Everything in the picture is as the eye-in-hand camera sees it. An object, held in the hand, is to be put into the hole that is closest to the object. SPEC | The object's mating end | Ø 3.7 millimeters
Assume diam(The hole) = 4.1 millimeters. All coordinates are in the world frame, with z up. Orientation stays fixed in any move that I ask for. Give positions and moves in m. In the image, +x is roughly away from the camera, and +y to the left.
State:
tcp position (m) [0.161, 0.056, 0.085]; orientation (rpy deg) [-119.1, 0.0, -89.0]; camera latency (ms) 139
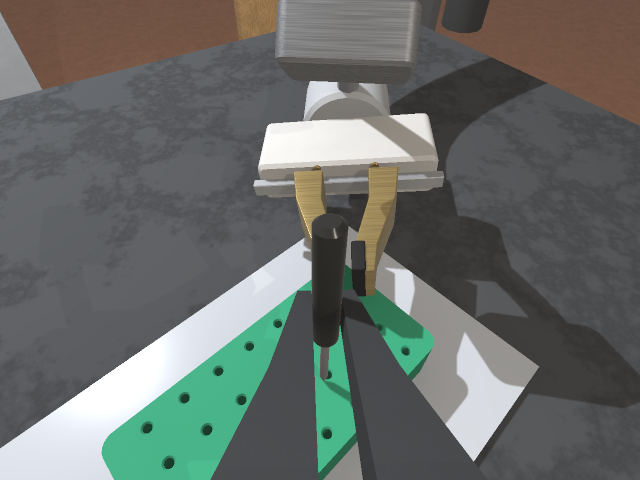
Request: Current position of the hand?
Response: [0.161, 0.056, 0.085]

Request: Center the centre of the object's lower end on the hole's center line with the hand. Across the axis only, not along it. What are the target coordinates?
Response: [0.164, 0.054, 0.085]
